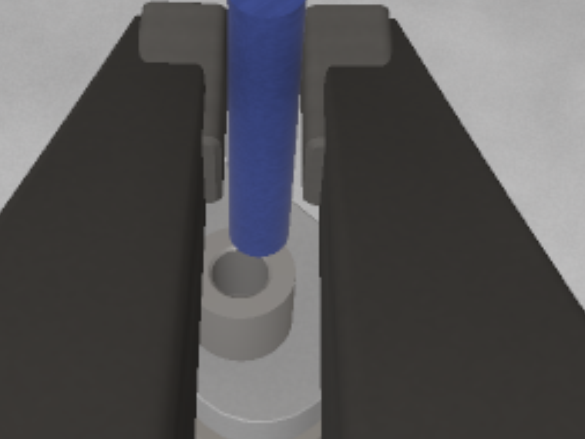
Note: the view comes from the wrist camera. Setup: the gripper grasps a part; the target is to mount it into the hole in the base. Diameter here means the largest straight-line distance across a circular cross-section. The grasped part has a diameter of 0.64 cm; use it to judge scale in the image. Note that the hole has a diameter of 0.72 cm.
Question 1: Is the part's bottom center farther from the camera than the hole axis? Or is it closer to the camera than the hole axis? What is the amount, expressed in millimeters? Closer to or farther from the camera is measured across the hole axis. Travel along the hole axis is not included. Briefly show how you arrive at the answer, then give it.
Bottom at (259, 232), hole at (240, 271)
Gap along the axis ≈ 23.1 mm
Pushed straight in, it lands at (257, 315)
Its miss has a component of 43.6 px closer to the camera
Scale that way ≈ 6.69 px/mm
Offset = 43.6 / 6.69 = 6.5 mm
So: closer, 6.5 mm
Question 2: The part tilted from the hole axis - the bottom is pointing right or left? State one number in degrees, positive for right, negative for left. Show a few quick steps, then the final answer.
Bottom at (259, 232)
30 mm back along its center line: (264, 73)
If it were straight, that would be at (261, 72)
The difference has a component of 3.4 px right
At about 11.62 px/mm, that's 3.4 / 11.62 = 0.3 mm
Its top leans asin(0.3 / 30) = 1° that way, so its bottom points left
So: -1
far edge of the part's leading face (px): (258, 208)
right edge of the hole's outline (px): (268, 271)
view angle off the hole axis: 26 deg
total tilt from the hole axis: 1 deg
